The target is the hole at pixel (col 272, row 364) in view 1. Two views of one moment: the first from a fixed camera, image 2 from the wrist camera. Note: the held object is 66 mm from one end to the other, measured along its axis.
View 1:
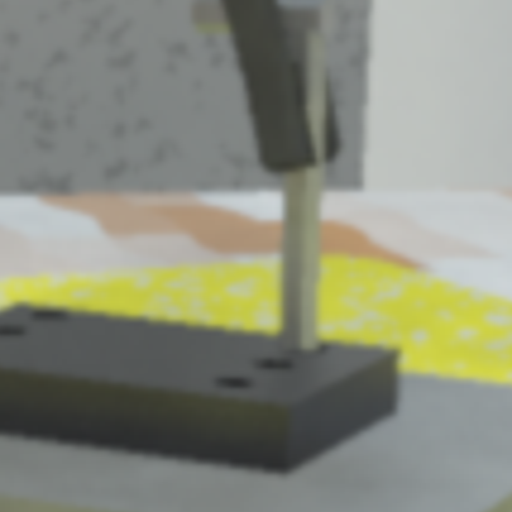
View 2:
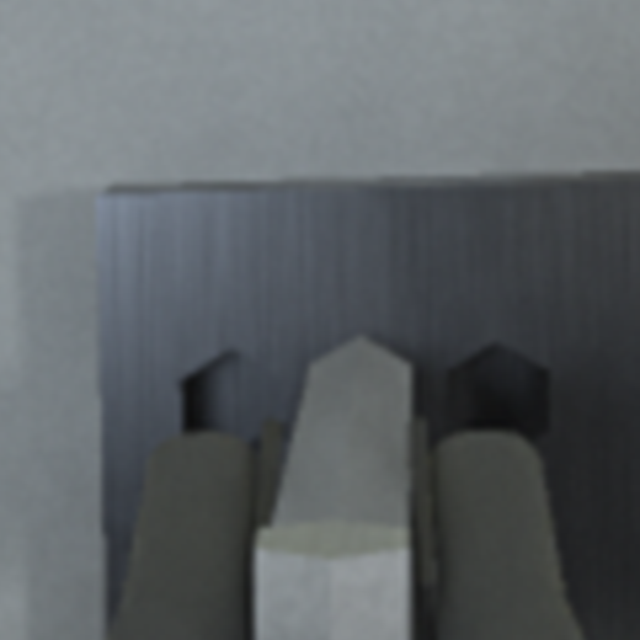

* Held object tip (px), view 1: (297, 348)
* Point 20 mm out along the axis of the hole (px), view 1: (277, 258)
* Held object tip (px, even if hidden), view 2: (360, 391)
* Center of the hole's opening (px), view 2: (497, 401)
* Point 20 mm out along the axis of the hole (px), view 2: (516, 447)
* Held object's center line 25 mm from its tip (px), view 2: (352, 463)
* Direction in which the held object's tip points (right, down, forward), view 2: [0.01, 0.02, 1.00]
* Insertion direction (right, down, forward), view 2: [-0.01, 0.06, 1.00]
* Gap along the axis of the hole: 1.4 mm
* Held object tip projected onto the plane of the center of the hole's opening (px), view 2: (360, 389)
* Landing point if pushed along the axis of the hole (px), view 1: (297, 356)
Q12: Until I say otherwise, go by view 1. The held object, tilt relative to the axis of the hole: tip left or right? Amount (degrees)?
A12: 1° right
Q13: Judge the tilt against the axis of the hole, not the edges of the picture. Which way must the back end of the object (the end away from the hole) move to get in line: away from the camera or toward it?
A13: Toward it
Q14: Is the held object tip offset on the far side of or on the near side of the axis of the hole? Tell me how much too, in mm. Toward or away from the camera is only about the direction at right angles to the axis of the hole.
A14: 8.7 mm to the far side
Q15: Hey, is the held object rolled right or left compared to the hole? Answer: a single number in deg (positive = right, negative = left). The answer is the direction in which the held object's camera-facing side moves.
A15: -1
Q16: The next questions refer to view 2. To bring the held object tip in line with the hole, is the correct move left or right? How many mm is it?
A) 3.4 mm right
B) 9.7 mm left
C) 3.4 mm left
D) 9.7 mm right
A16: D
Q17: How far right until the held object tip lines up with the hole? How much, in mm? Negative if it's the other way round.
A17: +9.7
